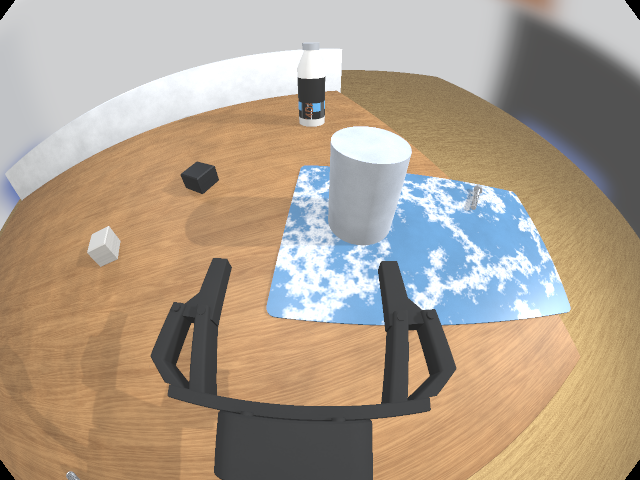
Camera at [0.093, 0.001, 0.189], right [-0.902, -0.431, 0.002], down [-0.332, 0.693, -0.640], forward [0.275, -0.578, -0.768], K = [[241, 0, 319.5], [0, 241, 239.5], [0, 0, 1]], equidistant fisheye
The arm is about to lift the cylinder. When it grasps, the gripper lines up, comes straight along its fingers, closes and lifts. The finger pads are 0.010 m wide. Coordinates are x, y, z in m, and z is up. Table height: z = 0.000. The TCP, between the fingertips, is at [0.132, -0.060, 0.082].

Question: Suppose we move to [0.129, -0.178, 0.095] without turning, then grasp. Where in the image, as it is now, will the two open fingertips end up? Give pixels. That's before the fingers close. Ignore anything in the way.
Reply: [324, 146] and [420, 152]

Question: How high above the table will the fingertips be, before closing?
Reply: 0.095 m

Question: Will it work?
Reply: Yes.
